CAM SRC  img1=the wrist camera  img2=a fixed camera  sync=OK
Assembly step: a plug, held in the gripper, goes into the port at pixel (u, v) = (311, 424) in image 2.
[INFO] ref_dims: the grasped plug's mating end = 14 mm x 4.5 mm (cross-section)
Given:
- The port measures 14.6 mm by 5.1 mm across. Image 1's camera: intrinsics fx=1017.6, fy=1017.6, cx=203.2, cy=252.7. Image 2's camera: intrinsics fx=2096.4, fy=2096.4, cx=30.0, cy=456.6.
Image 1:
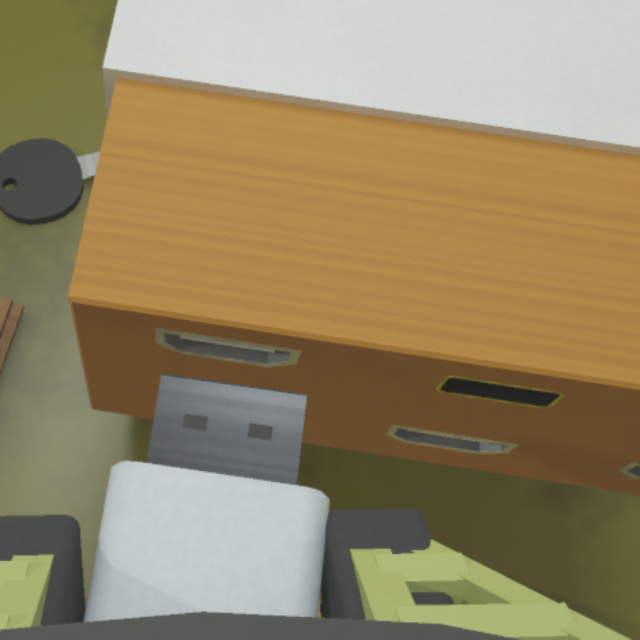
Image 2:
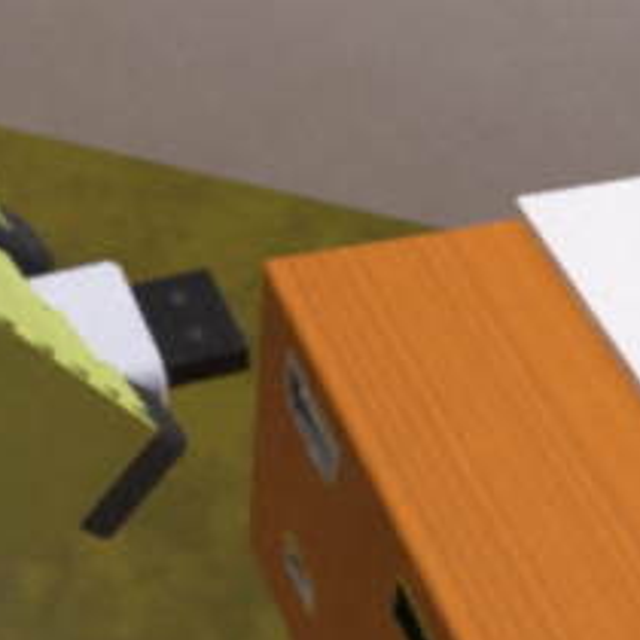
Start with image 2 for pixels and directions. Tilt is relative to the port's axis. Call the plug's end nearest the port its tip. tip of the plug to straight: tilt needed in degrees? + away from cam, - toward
+2.6°

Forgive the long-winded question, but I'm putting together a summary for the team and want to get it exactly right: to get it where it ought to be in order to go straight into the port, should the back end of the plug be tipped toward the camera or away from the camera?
Toward

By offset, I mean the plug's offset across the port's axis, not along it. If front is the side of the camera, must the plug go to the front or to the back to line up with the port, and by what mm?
To the back, 11.7 mm.

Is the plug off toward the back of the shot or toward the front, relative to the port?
Toward the front

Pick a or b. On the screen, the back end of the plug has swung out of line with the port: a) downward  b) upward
a

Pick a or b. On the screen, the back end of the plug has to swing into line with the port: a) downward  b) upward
b

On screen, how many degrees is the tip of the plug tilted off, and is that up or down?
2.9°, up

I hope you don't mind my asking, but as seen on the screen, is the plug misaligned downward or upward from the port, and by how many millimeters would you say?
Upward, 11.3 mm
